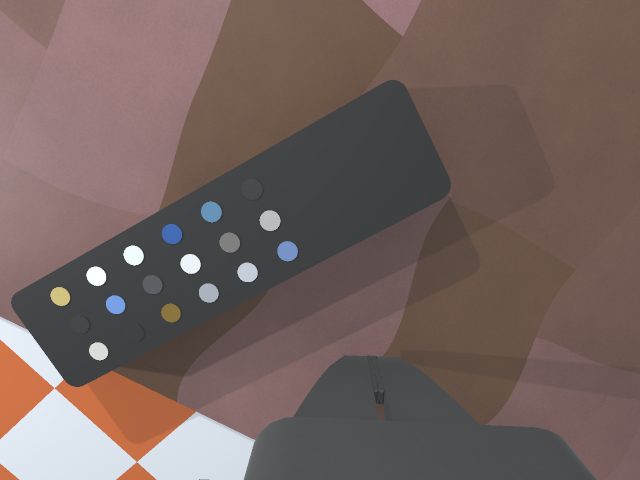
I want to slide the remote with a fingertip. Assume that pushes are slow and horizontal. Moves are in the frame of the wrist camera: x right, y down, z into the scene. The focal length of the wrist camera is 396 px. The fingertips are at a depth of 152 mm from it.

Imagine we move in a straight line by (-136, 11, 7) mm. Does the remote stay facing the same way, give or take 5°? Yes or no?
Yes
